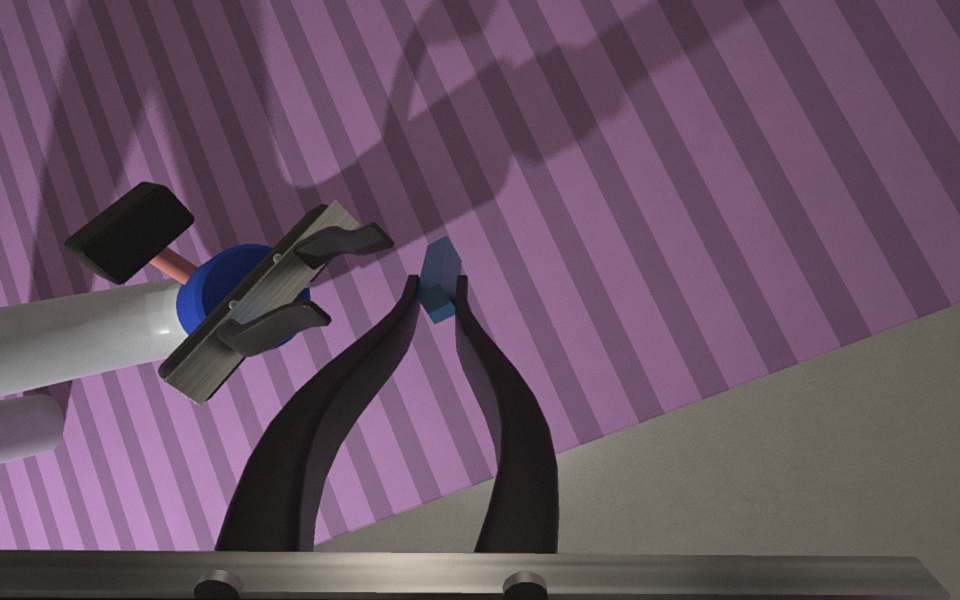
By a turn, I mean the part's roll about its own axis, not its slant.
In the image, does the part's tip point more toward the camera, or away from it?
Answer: Away

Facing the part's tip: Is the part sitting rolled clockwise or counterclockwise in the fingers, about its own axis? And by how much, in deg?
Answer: Clockwise, 29°
